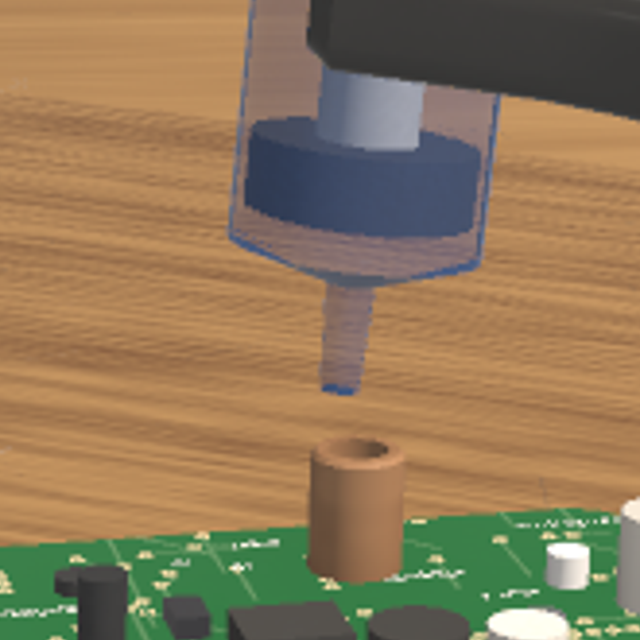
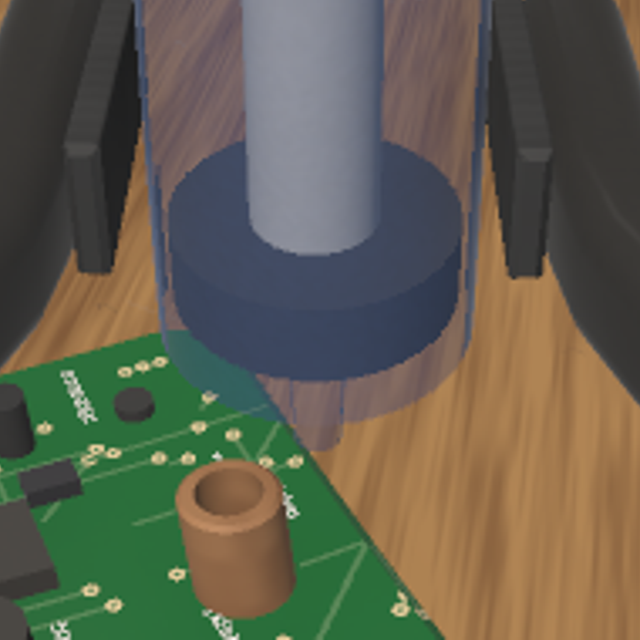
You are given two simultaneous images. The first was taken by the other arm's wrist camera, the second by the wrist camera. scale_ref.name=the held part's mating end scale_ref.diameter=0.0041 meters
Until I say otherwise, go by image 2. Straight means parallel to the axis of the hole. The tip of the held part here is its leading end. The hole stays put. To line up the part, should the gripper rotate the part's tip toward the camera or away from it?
Rotate the tip 4° toward the camera.
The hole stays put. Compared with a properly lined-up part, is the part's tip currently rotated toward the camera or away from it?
The tip is rotated 4° away from the camera.
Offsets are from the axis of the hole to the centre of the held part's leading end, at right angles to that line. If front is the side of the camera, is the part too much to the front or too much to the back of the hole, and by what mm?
Too much to the back, 2 mm.
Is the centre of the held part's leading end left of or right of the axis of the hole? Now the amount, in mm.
7 mm right
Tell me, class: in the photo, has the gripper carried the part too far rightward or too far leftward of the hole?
It has carried it too far rightward.
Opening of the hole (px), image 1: [358, 449]
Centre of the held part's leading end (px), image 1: [339, 389]
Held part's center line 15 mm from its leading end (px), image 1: [358, 211]
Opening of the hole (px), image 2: [228, 491]
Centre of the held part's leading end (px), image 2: [318, 435]
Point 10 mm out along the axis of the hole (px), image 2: [211, 390]
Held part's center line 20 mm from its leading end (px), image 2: [315, 224]
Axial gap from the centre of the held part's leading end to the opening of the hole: 3 mm
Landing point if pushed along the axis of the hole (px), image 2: [321, 462]
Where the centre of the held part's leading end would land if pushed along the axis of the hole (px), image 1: [338, 421]
